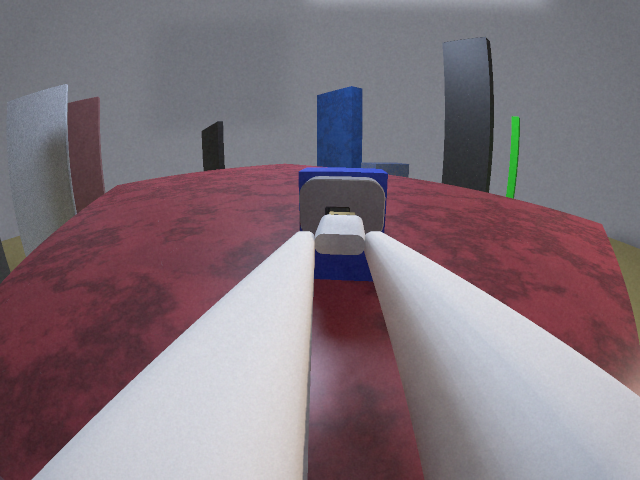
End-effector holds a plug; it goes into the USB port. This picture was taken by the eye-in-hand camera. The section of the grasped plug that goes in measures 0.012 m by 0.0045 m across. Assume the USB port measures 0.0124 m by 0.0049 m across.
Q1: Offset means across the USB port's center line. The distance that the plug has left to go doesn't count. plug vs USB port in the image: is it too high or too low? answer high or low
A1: high

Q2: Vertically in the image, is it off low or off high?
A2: High

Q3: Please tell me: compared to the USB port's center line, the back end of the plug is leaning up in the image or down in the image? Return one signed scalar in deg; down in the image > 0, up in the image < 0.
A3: -0.6

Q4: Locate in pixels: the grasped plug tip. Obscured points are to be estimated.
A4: (342, 216)

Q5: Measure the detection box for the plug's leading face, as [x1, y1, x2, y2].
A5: [329, 211, 355, 221]

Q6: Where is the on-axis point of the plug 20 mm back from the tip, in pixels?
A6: (341, 228)

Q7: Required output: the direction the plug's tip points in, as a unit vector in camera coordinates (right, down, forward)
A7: [0.10, -0.33, 0.94]

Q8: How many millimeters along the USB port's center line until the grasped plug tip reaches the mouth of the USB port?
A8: Hard to tell when looking along the axis: probably 12 to 27 mm. A side view would settle it.

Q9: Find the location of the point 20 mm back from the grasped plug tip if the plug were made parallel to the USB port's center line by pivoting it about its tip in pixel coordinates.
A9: (340, 229)

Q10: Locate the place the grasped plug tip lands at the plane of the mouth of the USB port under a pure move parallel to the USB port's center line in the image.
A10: (343, 207)
